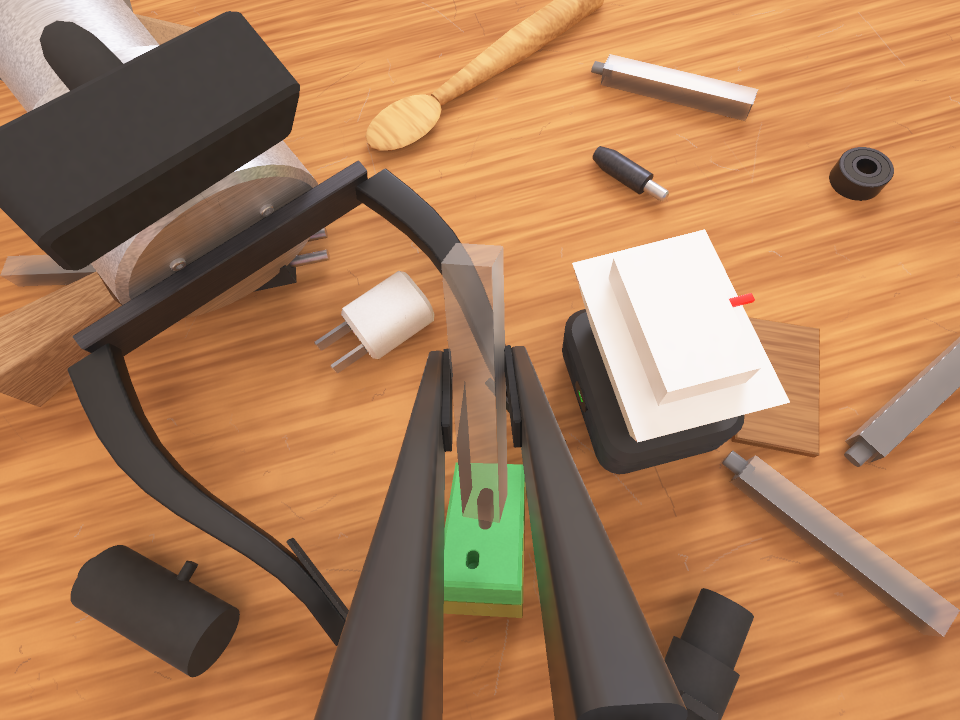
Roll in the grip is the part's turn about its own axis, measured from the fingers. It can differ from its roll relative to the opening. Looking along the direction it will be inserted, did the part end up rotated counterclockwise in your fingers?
No
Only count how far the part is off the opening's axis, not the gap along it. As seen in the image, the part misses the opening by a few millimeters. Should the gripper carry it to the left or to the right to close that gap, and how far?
To the left, 4.7 mm
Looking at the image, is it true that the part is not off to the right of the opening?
No
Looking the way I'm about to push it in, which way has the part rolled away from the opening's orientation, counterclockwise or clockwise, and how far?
Clockwise, 9°.
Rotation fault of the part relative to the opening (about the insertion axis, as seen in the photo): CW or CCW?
CW
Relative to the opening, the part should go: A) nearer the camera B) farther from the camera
B
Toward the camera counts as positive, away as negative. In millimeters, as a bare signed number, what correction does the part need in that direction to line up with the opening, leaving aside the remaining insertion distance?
-5.4
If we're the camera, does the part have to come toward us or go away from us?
away from us
